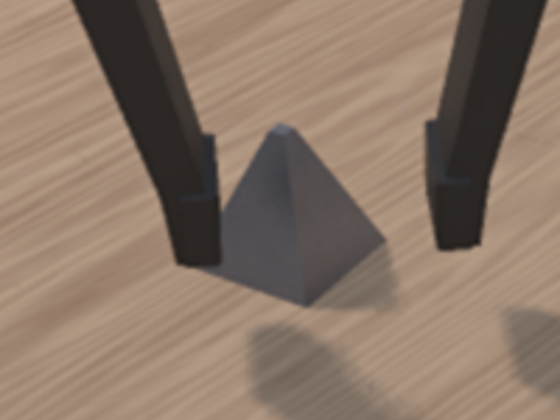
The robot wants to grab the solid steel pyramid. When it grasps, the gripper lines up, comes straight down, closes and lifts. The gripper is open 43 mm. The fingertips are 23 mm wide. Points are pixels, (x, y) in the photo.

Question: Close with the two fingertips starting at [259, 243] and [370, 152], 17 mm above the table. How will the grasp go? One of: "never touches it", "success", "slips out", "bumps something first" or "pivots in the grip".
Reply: success
